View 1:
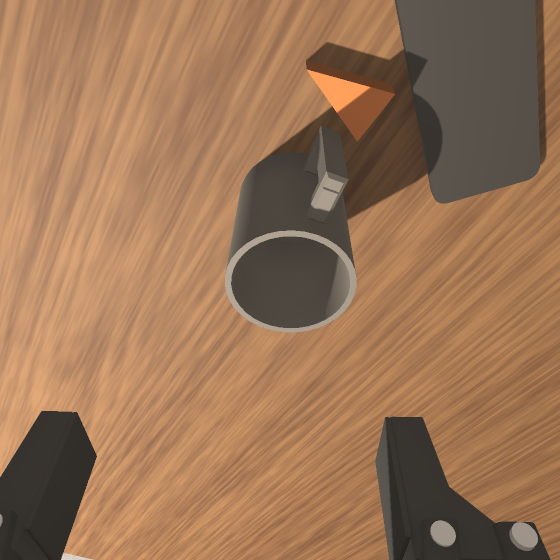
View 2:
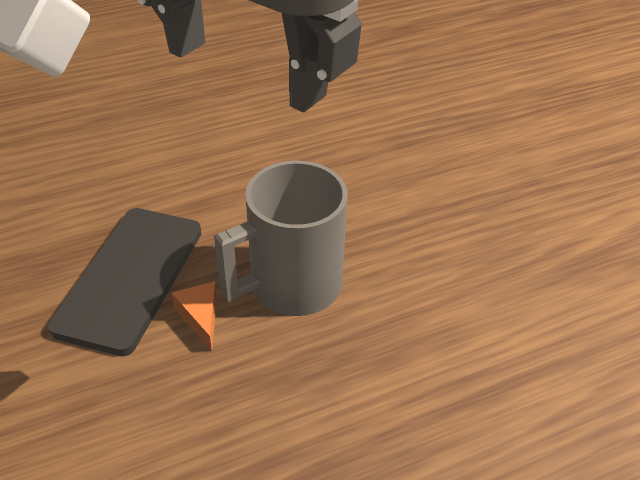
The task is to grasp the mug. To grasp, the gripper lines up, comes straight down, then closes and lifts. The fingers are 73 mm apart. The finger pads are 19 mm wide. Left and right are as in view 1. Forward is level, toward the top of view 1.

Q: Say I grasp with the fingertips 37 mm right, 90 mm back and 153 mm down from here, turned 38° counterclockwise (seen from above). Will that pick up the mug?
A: No
